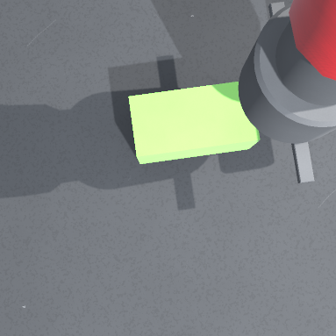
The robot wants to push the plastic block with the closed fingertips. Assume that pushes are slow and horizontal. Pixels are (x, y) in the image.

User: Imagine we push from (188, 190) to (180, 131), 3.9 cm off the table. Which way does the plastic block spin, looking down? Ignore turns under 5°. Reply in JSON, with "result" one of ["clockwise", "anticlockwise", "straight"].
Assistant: {"result": "clockwise"}
